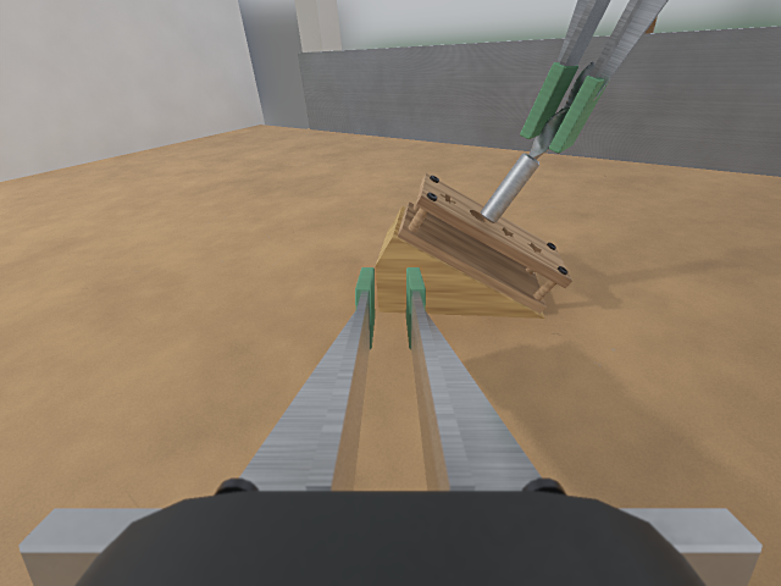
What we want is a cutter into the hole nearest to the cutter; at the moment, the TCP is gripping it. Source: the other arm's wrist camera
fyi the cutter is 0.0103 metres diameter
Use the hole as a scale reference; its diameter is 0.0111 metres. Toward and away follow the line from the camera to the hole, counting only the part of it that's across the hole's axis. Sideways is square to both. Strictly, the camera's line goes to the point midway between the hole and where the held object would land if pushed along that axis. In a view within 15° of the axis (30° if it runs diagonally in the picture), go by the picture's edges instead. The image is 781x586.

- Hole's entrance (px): [478, 215]
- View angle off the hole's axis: 73 deg
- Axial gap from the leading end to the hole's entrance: 2.6 mm
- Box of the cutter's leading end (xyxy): [480, 214, 493, 223]
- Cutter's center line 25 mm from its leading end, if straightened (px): [516, 178]

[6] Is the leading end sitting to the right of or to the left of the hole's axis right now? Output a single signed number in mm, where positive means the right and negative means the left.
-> 4.8
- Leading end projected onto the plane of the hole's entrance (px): [484, 222]
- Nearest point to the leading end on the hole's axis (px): [481, 212]

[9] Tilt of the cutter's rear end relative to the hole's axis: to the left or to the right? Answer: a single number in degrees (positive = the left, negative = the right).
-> 0
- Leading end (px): [487, 218]
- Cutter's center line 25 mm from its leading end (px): [517, 177]

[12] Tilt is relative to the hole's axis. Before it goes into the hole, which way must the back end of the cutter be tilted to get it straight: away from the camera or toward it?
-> The back end must be tilted 9° toward the camera.

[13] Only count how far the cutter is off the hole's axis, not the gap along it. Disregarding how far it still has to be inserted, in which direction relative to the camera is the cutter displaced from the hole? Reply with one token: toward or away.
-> toward

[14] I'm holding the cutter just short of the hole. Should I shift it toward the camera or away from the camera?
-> I should shift it away from the camera.
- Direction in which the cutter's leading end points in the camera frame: [-0.51, 0.75, 0.41]
